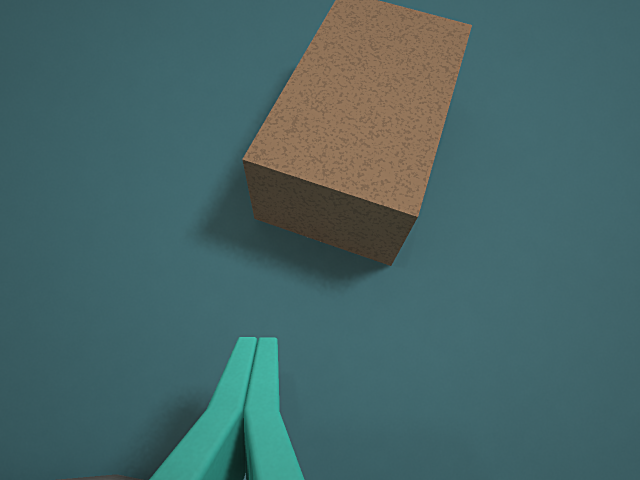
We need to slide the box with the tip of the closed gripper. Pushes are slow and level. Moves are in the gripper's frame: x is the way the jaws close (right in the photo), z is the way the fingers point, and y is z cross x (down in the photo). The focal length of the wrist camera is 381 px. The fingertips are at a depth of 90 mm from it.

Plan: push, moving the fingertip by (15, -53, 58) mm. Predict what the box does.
It slides, and turns clockwise by about 10° (seen from above).
